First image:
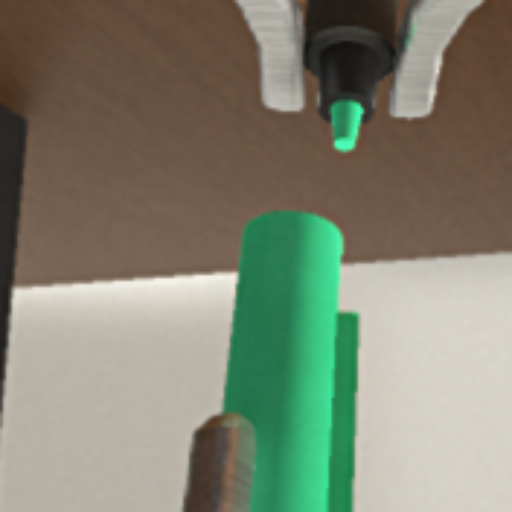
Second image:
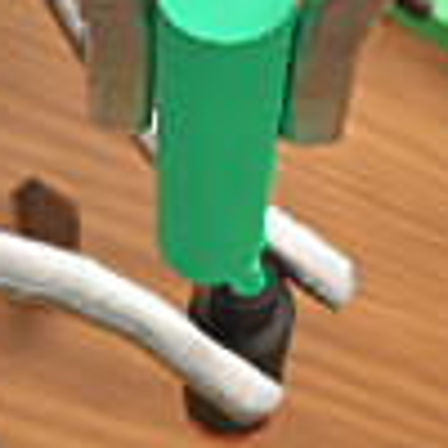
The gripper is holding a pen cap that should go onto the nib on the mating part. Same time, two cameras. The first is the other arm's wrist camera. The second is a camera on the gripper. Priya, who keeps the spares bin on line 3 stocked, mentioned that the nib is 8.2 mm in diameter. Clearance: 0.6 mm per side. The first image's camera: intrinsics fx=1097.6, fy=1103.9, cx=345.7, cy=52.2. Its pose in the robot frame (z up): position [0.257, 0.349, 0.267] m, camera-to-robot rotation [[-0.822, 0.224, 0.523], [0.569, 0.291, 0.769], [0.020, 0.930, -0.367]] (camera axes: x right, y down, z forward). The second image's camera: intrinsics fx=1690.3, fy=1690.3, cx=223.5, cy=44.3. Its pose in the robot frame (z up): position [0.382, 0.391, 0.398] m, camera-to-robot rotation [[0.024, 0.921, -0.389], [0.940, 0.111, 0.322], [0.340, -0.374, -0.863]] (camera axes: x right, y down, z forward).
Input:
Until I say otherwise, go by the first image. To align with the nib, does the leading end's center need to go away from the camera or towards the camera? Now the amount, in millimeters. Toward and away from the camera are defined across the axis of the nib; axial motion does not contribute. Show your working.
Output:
The first image: leading end at [292, 235], nib at [344, 144]
The second image: leading end at [209, 234], nib at [248, 261]
Let g be the gap along the axis, d the offset away from the first image's camera, and s the offset to the right in the first image
s ≈ -5.4 mm
In the first image it looks 10.7 mm out along the axis: 0.82 g + 0.58 d + 0.01 s = 10.7
In the second image it looks -4.4 mm across the axis (right is positive): 0.89 d + 0.46 s = -4.4
Solving: g = 14.6 mm, d = -2.2 mm
Final answer: Away, 2.2 mm
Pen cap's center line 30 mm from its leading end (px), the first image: [270, 505]
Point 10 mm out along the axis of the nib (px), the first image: [340, 213]
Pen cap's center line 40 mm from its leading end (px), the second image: [222, 33]
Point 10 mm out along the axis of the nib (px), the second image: [253, 224]
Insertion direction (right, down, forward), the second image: [-0.04, 0.50, 0.86]
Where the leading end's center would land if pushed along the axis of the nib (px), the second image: [204, 288]
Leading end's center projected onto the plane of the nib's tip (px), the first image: [301, 131]
